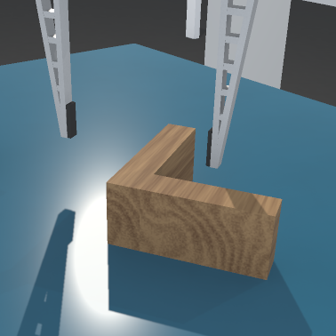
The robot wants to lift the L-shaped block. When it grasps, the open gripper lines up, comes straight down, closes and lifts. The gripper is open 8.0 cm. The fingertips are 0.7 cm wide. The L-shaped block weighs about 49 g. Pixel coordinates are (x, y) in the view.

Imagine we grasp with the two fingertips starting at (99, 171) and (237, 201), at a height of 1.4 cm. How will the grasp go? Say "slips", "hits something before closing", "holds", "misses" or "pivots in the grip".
holds
